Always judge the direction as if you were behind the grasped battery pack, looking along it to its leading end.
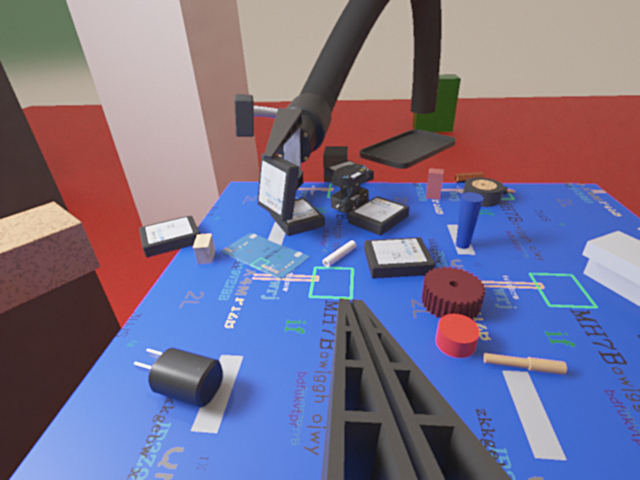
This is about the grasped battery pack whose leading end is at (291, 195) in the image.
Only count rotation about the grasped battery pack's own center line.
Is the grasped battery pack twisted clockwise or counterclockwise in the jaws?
Counterclockwise
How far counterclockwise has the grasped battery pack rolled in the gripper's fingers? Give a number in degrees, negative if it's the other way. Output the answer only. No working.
12
